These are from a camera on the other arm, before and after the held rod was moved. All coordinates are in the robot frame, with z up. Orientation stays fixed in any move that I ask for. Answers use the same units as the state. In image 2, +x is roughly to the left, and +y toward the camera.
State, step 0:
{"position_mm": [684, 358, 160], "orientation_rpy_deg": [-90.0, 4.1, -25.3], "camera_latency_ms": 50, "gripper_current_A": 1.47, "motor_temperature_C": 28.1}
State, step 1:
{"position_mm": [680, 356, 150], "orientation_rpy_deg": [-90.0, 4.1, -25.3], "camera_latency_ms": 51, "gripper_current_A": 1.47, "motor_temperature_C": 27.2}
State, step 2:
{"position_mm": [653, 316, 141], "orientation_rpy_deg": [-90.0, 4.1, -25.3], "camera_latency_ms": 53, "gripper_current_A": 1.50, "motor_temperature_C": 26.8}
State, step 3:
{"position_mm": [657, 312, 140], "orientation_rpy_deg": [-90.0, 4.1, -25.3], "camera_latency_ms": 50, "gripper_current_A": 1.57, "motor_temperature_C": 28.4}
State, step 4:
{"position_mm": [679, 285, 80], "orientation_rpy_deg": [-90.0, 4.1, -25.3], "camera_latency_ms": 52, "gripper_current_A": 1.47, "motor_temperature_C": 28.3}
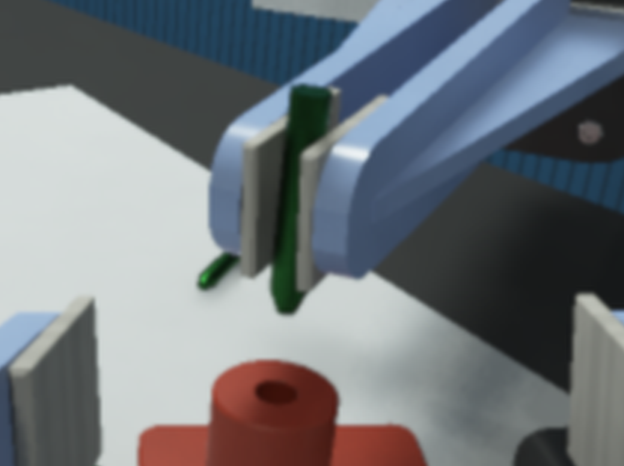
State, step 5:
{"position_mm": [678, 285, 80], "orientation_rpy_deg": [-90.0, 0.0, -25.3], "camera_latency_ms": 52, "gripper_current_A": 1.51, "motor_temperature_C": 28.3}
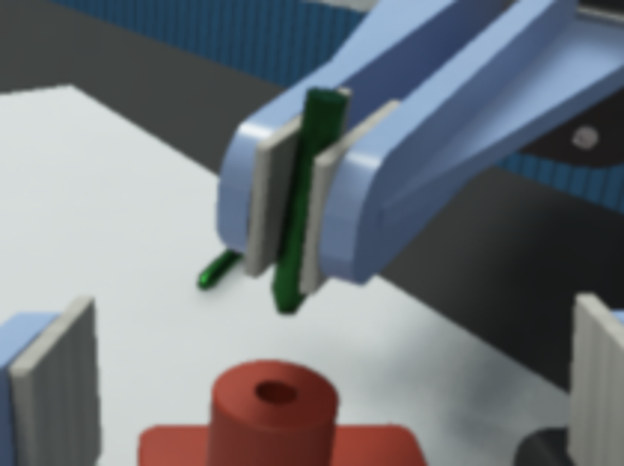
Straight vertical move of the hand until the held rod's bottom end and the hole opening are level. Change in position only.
[0, 0, -11]
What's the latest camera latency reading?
52 ms
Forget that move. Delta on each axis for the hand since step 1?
[-2, -71, -70]
